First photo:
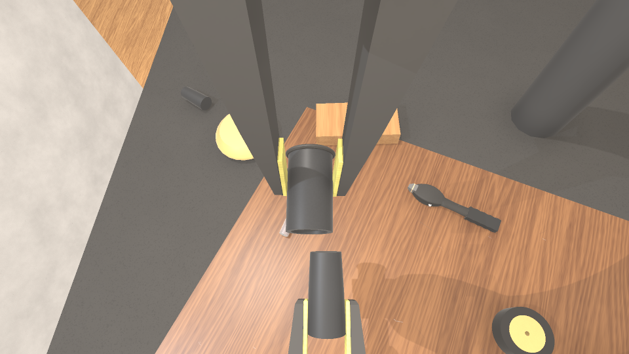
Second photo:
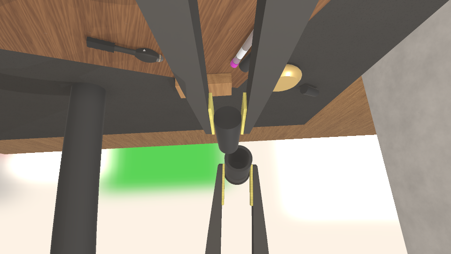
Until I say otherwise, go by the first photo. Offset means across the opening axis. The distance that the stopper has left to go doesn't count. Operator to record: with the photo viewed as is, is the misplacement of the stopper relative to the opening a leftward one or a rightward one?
Rightward

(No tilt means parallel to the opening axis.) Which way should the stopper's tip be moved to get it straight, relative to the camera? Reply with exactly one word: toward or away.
away

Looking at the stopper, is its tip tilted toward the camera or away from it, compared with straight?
toward

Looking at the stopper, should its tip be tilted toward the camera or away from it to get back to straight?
away

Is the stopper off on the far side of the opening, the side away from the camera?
Yes

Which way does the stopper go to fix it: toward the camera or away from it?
Toward the camera, 8.1 mm.

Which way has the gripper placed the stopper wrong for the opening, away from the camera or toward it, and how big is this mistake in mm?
Away from the camera, 8.1 mm.
